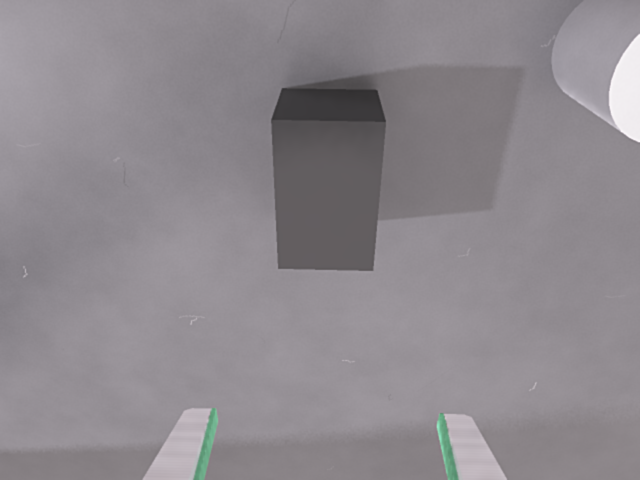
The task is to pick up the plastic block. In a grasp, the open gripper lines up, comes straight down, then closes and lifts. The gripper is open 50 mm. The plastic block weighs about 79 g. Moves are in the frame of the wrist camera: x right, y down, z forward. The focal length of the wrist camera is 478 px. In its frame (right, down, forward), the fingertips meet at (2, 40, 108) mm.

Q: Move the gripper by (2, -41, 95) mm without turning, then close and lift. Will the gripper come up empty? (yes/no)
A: no

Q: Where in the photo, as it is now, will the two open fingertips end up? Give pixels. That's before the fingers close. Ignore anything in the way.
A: (270, 236) and (387, 238)

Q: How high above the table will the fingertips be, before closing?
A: 19 mm

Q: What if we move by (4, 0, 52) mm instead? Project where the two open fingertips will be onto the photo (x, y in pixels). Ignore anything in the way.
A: (261, 357) and (410, 360)
